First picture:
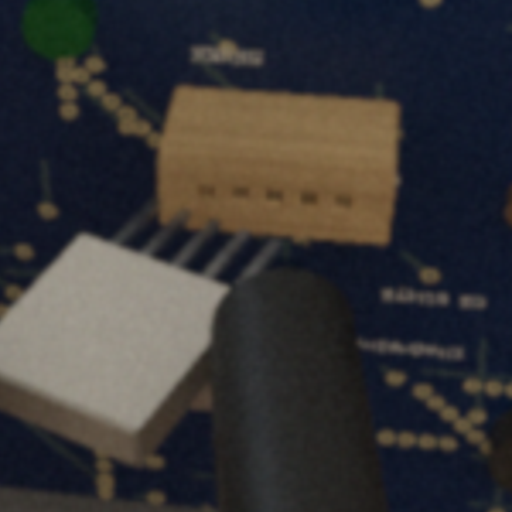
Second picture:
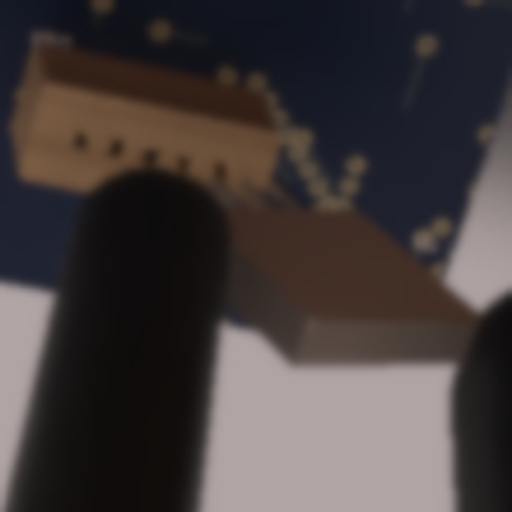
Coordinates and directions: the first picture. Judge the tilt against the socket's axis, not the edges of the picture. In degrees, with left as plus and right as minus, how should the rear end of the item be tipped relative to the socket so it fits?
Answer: -21°

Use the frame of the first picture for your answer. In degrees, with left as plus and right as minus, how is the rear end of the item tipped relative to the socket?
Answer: +21°

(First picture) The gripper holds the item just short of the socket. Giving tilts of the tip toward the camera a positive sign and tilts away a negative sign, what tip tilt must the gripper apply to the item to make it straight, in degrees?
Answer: -4°

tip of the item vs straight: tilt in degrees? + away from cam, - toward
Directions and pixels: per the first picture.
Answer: -4°

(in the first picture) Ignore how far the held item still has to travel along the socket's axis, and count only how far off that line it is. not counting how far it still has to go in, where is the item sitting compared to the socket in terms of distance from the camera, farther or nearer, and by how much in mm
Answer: farther, 1 mm

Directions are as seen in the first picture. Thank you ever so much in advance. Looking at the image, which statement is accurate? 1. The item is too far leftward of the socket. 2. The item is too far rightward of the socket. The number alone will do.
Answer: 1

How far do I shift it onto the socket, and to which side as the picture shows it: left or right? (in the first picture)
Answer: 4 mm to the right

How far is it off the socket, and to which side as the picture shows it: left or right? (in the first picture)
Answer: 4 mm to the left
